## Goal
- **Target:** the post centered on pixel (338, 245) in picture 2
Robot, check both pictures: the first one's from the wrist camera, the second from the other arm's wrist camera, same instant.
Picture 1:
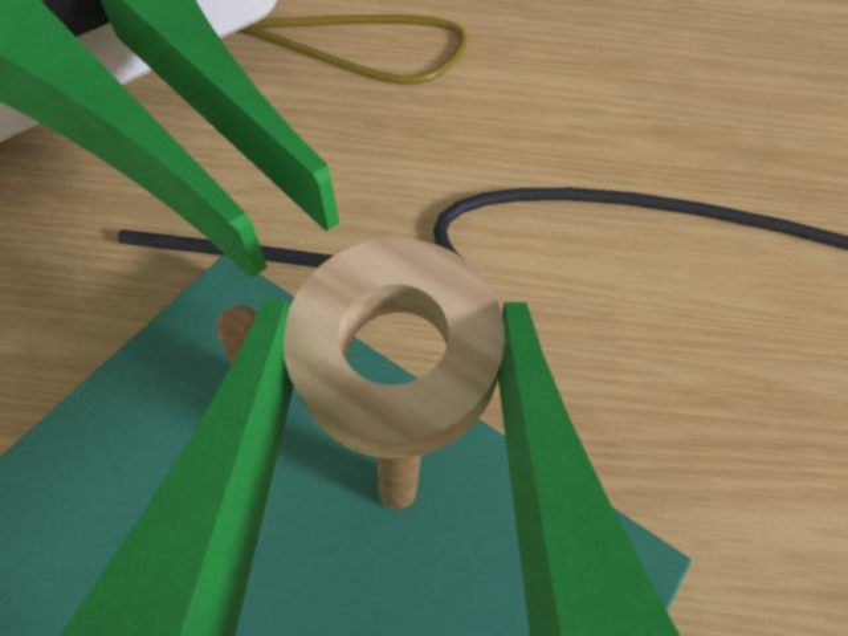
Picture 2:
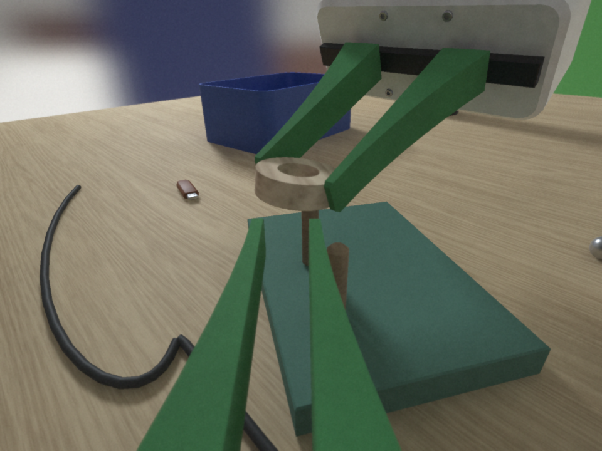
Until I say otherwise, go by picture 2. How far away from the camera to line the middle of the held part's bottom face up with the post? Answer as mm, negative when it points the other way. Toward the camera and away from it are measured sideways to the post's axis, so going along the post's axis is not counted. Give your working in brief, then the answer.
Picture 2: lower end at (295, 194), post at (338, 245)
Picture 1: lower end at (397, 358), post at (236, 319)
Let g be the gap along the axis, d the offset away from picture 2's camera, and s the offset to the right in picture 2
s ≈ -16.9 mm
In picture 2 it looks 21.6 mm out along the axis: 0.85 g + 0.53 d + 0.04 s = 21.6
In picture 1 it looks -15.2 mm out along the axis: 0.55 g - 0.81 d - 0.21 s = -15.2
Solving: g = 8.3 mm, d = 28.8 mm
Final answer: -28.8
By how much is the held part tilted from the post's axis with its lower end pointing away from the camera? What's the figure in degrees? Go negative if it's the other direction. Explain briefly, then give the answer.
Lower end at (295, 194)
10 mm back along its center line: (298, 171)
If it were straight, that would be at (295, 172)
The difference has a component of 0.3 px farther from the camera
At about 0.83 px/mm, that's 0.3 / 0.83 = 0.4 mm
Its upper end leans asin(0.4 / 10) = 2° that way, so its lower end points closer to the camera
Final answer: -2
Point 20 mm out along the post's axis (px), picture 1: (214, 257)
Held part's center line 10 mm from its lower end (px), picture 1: (394, 335)
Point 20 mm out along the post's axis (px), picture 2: (340, 196)
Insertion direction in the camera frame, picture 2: [0.02, 0.88, 0.48]
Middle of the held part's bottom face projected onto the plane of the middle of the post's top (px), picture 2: (296, 211)
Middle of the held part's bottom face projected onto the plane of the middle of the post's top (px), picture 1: (397, 379)
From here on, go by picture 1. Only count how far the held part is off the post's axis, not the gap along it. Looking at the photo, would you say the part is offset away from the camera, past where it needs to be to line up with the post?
No
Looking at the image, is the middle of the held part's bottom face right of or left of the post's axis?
Right
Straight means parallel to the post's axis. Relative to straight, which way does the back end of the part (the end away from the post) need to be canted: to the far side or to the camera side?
Far side
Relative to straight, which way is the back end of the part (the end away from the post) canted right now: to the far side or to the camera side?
Camera side
